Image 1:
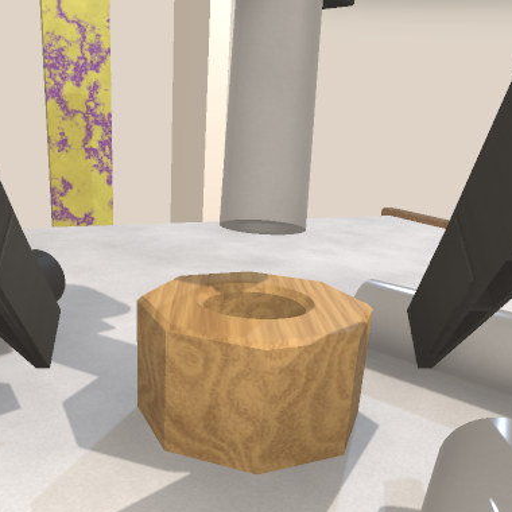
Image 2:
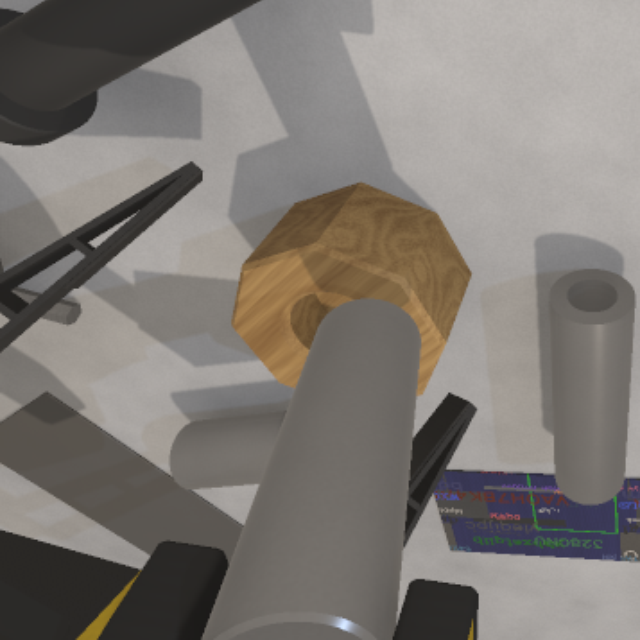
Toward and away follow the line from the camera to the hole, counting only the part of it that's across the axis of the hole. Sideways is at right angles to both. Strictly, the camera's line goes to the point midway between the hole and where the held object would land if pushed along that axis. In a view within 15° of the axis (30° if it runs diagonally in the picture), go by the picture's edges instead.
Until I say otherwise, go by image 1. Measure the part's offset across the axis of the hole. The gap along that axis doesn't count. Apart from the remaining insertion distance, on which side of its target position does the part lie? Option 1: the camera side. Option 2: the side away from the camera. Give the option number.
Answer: 2

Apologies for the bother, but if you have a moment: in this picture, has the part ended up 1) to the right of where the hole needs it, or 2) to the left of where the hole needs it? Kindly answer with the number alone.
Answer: 1

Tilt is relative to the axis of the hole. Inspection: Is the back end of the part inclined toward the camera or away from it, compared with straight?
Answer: The back end is inclined 19.3° away from the camera.

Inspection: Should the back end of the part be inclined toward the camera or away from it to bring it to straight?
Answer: The back end should be inclined 19.3° toward the camera.
